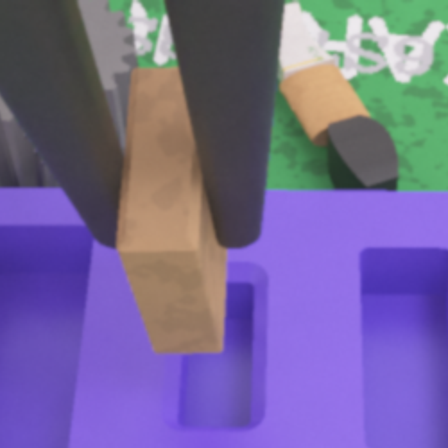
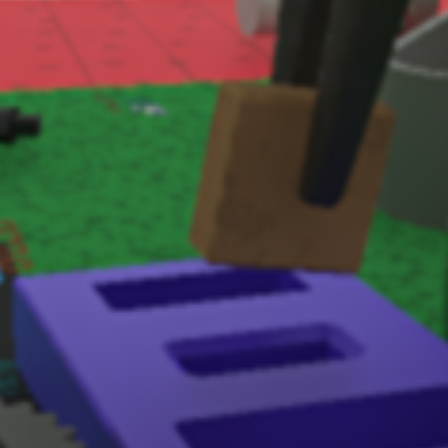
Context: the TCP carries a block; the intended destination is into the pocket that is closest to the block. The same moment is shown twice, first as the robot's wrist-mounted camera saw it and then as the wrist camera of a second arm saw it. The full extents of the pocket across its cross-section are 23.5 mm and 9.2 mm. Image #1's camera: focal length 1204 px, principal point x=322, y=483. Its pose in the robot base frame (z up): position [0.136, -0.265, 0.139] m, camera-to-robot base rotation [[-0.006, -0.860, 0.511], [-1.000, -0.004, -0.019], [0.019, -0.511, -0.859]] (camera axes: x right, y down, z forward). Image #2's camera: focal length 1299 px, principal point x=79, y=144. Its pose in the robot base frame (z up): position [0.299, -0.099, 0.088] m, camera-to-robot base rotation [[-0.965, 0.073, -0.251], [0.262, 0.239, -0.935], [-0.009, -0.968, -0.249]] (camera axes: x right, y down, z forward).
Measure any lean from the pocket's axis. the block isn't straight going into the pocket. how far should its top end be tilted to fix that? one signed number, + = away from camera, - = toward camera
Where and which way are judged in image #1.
+9°
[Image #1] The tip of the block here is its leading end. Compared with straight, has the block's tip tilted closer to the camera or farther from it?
Farther from the camera.
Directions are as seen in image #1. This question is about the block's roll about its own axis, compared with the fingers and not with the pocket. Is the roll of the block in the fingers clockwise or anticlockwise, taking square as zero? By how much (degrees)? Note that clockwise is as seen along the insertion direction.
0°
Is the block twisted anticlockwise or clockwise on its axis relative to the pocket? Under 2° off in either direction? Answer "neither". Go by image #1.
neither
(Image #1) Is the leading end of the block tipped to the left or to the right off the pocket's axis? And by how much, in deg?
Right, 4°
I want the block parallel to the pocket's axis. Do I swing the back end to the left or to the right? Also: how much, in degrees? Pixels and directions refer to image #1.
Right, 4°
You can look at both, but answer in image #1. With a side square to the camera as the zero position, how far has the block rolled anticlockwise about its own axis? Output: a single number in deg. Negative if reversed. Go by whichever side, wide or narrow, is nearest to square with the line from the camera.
-15
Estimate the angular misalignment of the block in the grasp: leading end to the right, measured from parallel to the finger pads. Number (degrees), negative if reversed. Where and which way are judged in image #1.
0
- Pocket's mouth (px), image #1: x=216, y=342
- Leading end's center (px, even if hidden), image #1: x=193, y=273
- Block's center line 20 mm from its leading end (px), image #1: x=167, y=172
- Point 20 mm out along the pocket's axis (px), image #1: x=206, y=236
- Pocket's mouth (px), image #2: x=264, y=348
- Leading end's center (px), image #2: x=272, y=262
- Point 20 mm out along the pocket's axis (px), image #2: x=268, y=211
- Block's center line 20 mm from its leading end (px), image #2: x=303, y=120
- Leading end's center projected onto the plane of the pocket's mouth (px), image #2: x=269, y=354
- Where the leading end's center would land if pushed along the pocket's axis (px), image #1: x=201, y=342
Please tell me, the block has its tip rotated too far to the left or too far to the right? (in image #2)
Too far to the left.
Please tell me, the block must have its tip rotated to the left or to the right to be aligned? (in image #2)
To the right.
